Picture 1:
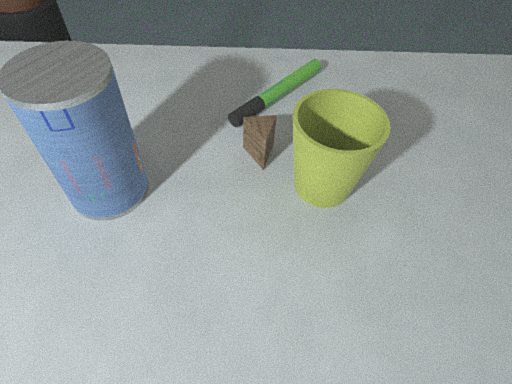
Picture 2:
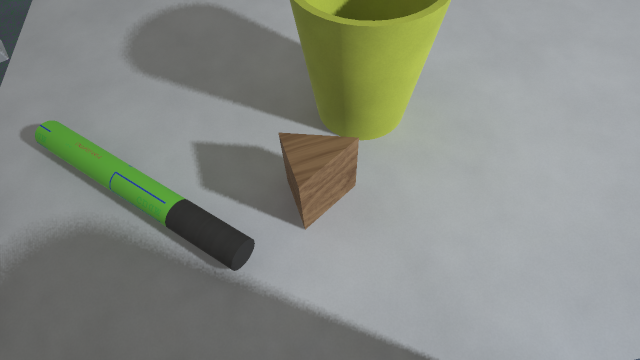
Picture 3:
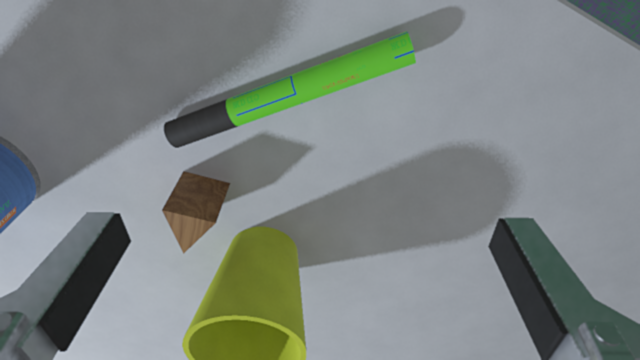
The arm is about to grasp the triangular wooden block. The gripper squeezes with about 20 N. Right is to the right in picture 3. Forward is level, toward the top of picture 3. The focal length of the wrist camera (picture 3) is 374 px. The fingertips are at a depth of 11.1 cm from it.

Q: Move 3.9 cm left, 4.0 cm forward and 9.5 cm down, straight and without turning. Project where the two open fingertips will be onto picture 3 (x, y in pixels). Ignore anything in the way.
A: [105, 11] and [351, 12]

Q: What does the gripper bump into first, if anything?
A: Nothing
